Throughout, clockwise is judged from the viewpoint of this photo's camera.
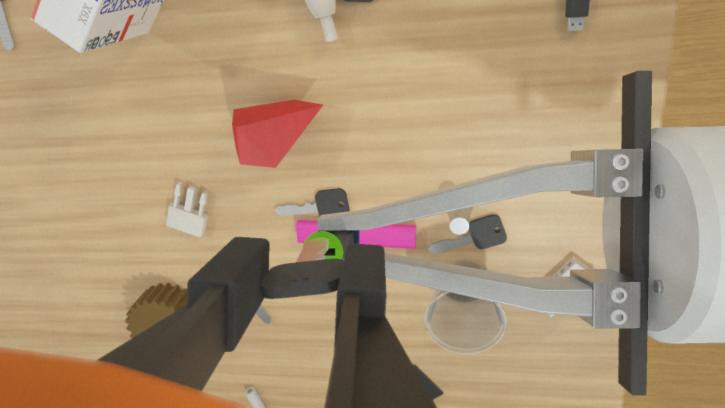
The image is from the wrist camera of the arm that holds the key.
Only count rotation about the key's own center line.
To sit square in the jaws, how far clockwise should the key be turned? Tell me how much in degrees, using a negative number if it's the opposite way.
10
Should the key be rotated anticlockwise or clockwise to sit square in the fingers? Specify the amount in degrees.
clockwise, 10°
